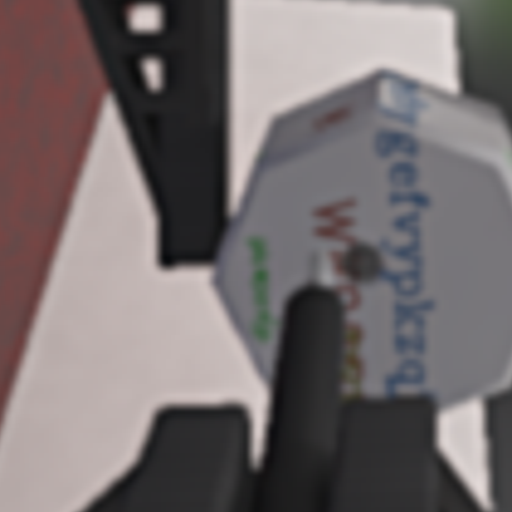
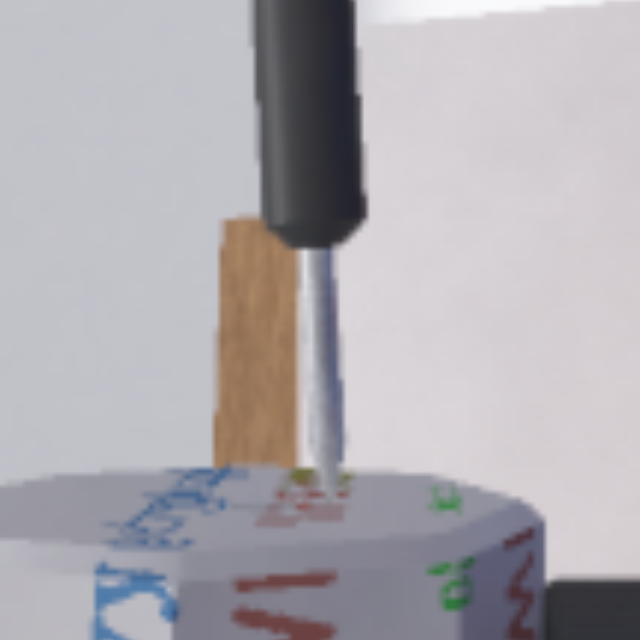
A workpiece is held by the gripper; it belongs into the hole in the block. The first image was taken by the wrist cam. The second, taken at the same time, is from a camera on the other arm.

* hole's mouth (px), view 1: (361, 265)
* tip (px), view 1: (320, 248)
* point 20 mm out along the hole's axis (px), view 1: (347, 362)
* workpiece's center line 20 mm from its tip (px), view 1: (312, 333)
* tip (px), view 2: (330, 502)
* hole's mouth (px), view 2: (260, 504)
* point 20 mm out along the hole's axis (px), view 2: (264, 164)
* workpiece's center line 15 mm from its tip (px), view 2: (316, 238)
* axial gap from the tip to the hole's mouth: 0 mm
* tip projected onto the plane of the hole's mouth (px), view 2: (330, 509)
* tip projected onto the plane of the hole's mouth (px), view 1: (321, 247)

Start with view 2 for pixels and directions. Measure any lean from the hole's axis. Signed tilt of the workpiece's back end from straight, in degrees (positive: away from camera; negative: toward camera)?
-2°

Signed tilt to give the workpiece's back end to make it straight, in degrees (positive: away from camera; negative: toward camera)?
+2°

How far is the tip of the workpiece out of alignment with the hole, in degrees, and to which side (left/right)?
4 degrees, right

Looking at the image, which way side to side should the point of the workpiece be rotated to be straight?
Left

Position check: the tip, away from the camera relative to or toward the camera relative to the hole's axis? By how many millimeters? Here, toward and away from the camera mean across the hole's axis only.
toward, 3 mm

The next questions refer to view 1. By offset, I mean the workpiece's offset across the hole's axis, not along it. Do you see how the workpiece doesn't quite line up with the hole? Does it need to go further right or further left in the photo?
It needs to go further right.

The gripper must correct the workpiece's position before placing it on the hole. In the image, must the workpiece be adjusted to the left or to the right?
To the right
